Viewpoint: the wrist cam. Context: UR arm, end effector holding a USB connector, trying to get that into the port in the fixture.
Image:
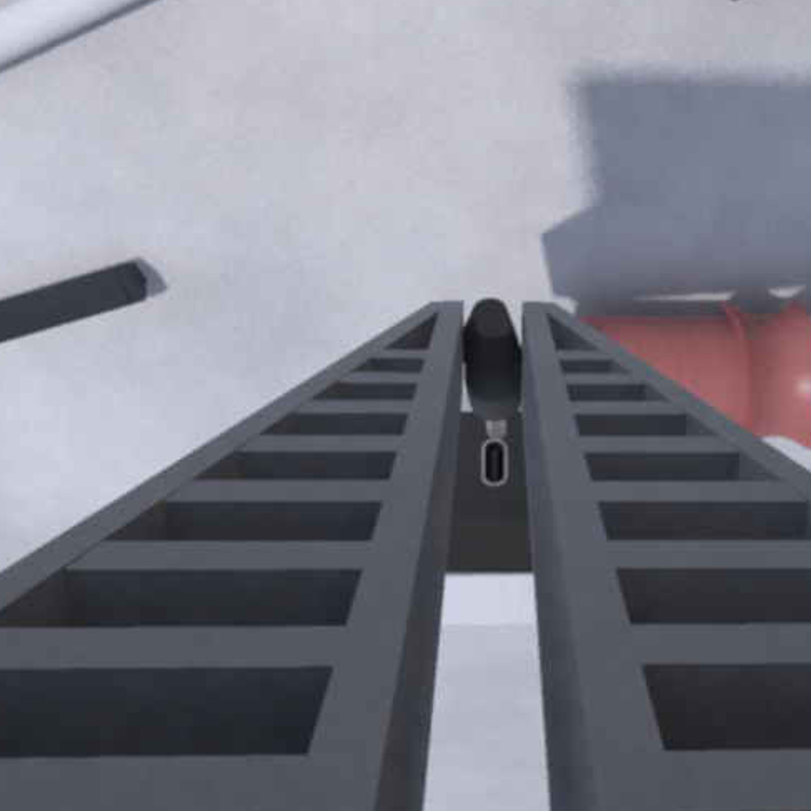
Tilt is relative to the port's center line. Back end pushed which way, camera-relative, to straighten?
Away from the camera.
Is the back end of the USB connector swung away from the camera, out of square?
No
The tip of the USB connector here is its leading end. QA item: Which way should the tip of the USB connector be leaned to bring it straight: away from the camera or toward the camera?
The tip should be leaned 14° toward the camera.
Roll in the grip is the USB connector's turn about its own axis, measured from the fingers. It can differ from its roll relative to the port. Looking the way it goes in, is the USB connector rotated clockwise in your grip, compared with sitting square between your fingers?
No
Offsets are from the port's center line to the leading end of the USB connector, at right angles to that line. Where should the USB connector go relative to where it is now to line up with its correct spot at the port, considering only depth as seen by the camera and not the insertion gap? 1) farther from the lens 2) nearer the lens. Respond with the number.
1
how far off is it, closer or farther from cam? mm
closer, 2 mm
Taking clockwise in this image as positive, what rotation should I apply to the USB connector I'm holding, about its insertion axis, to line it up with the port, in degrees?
+14°
